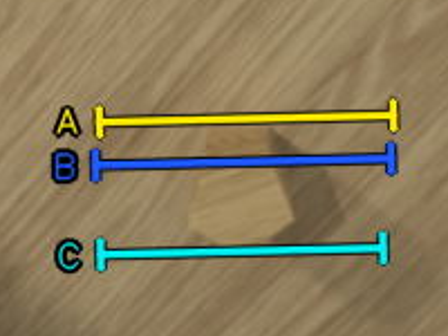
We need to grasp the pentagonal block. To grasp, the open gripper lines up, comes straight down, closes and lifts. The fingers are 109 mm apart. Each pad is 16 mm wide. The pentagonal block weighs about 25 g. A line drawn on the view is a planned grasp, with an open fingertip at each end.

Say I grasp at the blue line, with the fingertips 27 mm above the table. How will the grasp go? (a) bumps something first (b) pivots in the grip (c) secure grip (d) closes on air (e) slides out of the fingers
c
